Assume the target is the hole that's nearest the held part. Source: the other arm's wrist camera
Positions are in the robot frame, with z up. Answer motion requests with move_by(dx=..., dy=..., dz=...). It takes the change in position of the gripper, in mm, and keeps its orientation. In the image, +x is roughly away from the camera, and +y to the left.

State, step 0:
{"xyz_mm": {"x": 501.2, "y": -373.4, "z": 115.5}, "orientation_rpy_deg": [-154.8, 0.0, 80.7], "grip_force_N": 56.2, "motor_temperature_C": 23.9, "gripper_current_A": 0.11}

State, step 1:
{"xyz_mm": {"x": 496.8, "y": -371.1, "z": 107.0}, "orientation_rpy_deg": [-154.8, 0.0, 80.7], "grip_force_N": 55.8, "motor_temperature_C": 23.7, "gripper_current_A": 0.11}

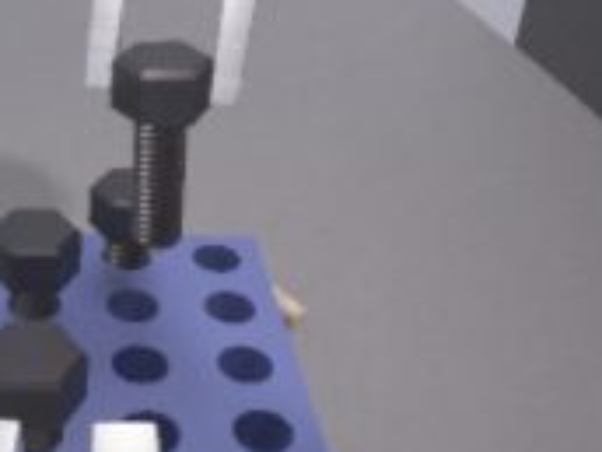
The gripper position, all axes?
{"x": 496.8, "y": -371.1, "z": 107.0}
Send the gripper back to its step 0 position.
move_by(dx=4.4, dy=-2.3, dz=8.5)
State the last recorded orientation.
[-154.8, 0.0, 80.7]
